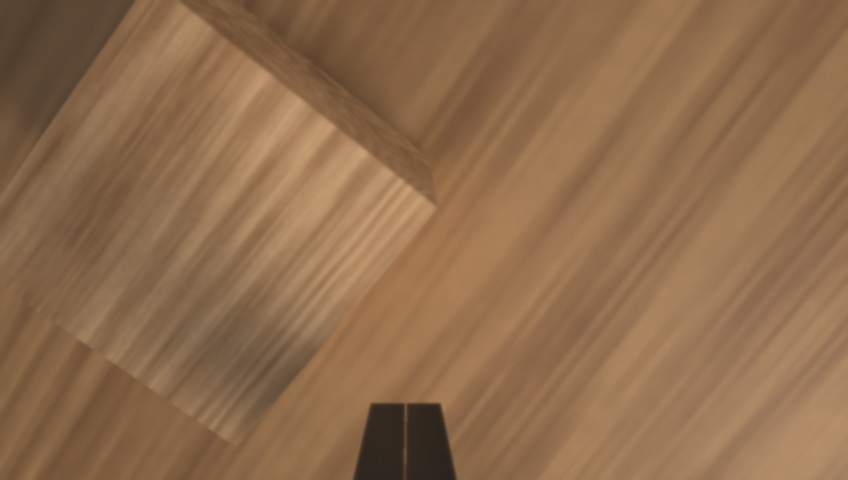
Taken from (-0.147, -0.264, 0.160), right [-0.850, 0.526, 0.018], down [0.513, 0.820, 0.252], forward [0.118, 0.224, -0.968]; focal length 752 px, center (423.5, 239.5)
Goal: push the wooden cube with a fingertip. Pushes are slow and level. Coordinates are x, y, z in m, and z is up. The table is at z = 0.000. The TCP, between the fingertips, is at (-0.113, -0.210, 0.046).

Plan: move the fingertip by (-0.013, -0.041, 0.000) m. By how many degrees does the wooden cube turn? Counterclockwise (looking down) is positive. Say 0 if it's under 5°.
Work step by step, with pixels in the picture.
The push goes from (405, 438) to (335, 193).
In the picture, it goes mostly up.
The center of mass is at (235, 198). Projected to the push's height, it's at (206, 224).
The push's line passes right of the center of mass.
Pushing up, right of the center of mass, turns it counterclockwise.
Answer: 32

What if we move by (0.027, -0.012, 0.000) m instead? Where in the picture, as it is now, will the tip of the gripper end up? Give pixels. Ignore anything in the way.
(232, 458)
